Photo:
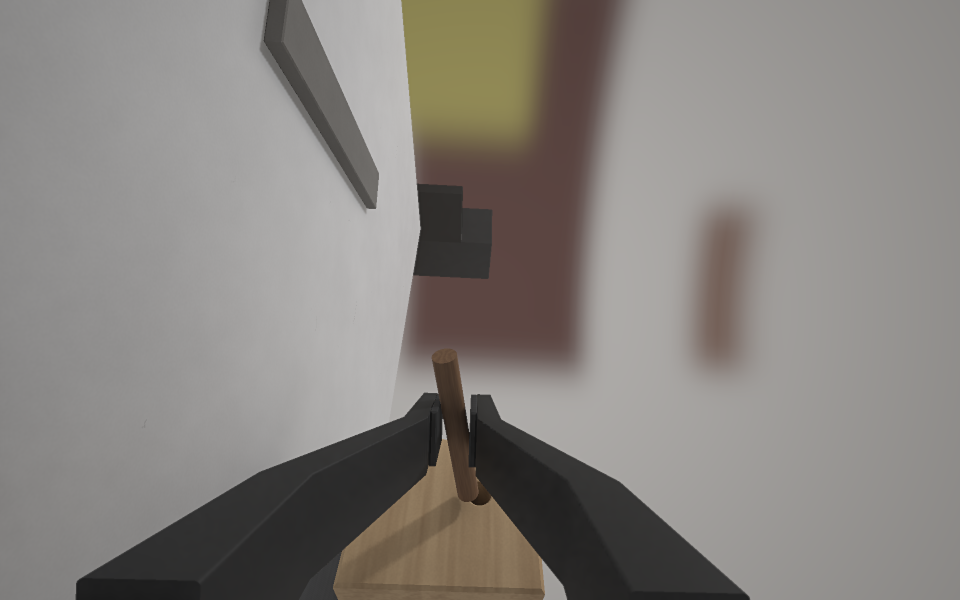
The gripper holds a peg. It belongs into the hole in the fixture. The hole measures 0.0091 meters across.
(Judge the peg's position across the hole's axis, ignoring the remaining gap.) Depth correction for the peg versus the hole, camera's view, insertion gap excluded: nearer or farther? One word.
farther
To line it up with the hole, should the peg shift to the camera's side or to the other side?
the other side
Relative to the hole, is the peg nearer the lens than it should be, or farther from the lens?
Nearer
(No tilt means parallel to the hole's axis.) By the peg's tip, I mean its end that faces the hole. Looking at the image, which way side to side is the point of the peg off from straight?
Right
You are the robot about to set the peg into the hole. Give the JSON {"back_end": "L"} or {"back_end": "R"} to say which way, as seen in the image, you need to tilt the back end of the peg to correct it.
{"back_end": "R"}
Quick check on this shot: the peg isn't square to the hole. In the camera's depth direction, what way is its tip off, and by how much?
Toward the camera, 11°
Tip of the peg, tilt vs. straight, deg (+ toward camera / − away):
11°
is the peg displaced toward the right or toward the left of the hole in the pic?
toward the left
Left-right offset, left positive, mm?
4.3 mm
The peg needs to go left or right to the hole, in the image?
Right
